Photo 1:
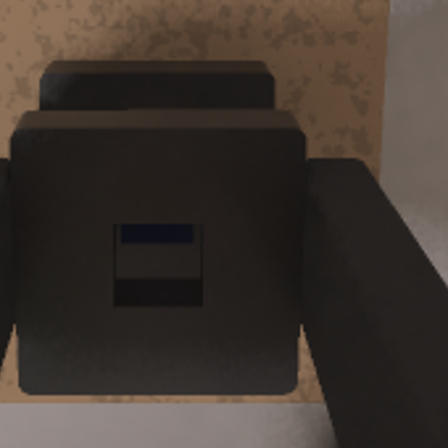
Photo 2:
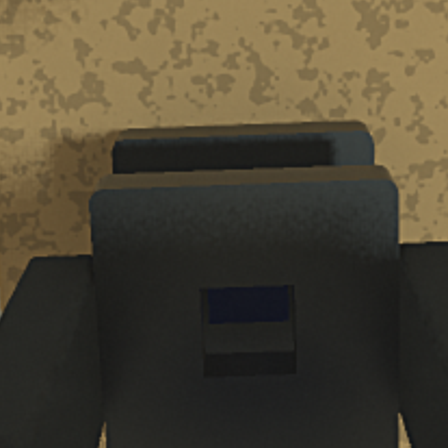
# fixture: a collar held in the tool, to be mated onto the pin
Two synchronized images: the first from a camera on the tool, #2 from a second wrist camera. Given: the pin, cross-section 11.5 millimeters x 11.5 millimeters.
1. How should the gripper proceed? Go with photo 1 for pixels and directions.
It's lined up and straight, so push it straight on.
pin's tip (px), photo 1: (157,209)
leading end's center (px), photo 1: (157,239)
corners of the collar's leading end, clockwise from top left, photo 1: (18,109), (297,109), (288,360), (27,360)
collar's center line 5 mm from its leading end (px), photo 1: (158,254)
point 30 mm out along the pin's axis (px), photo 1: (157,304)
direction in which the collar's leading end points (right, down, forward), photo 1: [0.00, -0.22, 0.98]
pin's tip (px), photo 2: (247,284)
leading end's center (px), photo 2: (248,310)
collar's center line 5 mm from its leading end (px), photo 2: (248,322)
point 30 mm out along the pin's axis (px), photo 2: (250,359)
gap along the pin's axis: 11.1 mm
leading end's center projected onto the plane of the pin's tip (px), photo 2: (247,285)
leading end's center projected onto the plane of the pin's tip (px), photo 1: (157,209)
